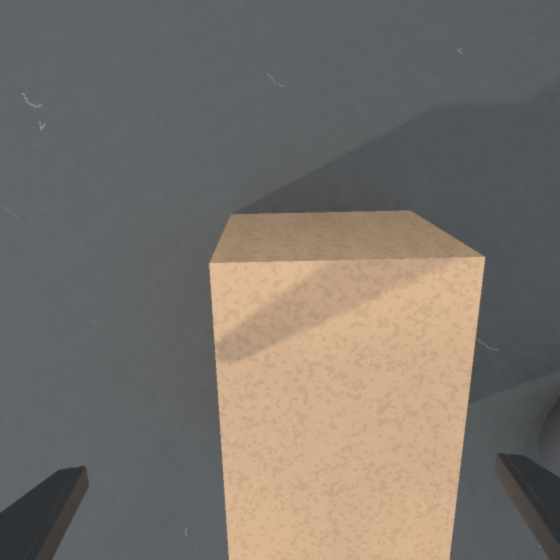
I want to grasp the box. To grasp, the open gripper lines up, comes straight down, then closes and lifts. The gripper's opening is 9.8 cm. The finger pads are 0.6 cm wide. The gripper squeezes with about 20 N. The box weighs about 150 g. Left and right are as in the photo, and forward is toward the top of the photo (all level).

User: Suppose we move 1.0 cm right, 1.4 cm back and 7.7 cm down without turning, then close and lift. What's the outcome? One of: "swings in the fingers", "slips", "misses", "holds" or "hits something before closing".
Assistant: holds
